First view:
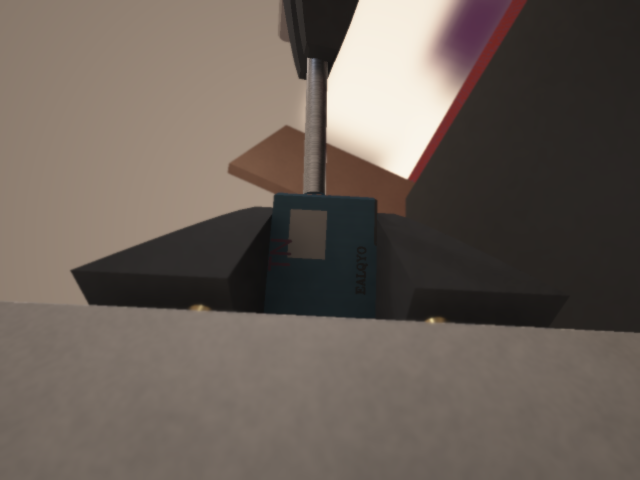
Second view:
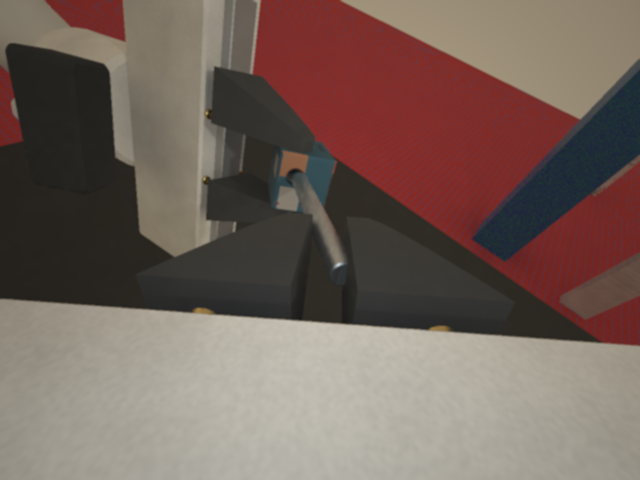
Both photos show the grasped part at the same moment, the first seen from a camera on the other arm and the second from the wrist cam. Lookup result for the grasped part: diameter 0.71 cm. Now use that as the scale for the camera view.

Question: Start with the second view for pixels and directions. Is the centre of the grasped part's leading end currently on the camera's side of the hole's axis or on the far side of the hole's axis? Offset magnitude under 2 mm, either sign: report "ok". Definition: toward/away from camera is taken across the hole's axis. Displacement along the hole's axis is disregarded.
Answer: ok
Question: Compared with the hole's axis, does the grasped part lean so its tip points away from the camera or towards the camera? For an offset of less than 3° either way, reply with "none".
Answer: none
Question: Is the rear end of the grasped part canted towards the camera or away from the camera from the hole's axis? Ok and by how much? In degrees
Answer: 1° towards
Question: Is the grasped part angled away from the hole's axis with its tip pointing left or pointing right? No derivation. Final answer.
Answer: left
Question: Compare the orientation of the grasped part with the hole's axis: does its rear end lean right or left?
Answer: right
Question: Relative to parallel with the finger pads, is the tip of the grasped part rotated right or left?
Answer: left
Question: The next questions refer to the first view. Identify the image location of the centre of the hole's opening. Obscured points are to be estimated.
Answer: x=314, y=202
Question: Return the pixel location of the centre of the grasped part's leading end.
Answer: x=314, y=196
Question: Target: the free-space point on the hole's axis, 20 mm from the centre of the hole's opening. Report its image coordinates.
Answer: x=318, y=141
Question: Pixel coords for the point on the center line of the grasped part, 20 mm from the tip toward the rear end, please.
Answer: x=315, y=138
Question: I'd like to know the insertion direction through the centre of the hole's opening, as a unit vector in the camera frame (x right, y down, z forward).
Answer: [-0.05, 0.98, -0.18]
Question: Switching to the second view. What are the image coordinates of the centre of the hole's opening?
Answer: x=295, y=178
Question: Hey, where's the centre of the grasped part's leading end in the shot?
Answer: x=299, y=179
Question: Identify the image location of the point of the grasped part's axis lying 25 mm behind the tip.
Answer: x=308, y=200
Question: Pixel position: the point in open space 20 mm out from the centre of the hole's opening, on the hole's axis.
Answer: x=300, y=195
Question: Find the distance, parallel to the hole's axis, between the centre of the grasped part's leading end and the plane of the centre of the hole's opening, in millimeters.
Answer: 2 mm
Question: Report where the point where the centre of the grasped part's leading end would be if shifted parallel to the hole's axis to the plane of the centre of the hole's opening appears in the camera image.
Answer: x=298, y=178
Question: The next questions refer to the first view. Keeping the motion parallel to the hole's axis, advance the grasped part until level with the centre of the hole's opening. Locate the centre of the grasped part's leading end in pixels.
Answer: x=314, y=203
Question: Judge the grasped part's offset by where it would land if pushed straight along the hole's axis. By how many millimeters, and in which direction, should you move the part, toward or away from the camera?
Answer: 2 mm toward the camera
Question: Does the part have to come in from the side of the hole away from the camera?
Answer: Yes
